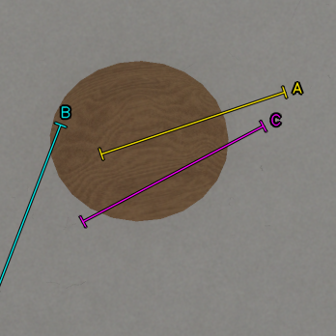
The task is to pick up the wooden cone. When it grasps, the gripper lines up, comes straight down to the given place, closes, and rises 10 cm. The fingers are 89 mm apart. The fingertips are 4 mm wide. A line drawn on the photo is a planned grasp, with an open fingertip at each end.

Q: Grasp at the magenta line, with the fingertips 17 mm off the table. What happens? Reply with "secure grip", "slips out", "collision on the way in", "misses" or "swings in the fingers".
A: misses
